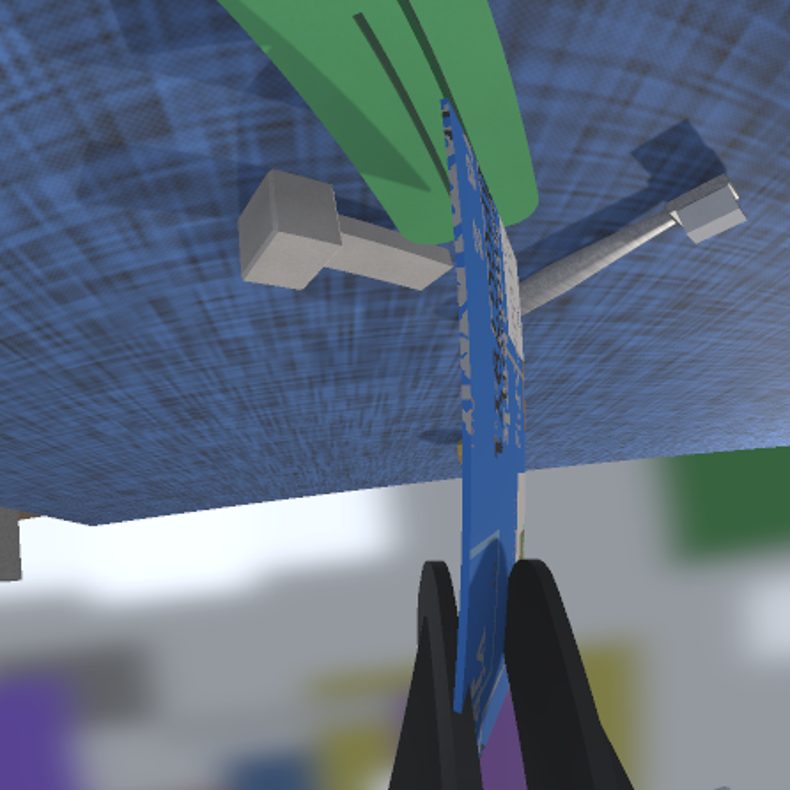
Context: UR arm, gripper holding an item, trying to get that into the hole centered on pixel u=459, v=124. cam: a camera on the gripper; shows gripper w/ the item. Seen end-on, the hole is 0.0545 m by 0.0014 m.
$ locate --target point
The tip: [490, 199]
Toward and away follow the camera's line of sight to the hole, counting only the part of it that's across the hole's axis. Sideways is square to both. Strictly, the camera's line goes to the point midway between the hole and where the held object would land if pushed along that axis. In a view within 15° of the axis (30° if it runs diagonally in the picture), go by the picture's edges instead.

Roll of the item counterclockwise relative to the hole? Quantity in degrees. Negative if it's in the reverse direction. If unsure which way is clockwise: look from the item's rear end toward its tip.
1.5
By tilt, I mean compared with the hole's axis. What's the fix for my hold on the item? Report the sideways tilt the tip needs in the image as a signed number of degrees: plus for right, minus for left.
-11.3°
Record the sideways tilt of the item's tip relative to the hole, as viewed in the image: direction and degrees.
Right, 11.3°
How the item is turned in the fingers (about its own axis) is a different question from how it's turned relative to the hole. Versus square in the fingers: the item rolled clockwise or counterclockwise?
counterclockwise
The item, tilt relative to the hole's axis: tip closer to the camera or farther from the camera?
closer
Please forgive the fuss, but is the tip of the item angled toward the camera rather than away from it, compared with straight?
Yes
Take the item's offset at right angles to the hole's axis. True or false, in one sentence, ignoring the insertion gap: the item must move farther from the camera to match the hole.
False, it must not move farther from the camera.
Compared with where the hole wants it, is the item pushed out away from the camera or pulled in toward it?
Pushed out
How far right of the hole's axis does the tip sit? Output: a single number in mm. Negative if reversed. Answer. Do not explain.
0.2
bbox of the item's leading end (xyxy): [443, 103, 515, 257]
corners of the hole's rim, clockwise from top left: [399, 4], [409, 1], [494, 209], [487, 211]
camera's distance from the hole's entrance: 9.3 cm
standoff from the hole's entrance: 13.3 mm
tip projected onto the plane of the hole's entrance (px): [469, 145]
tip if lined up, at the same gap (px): [481, 178]
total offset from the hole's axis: 5.7 mm
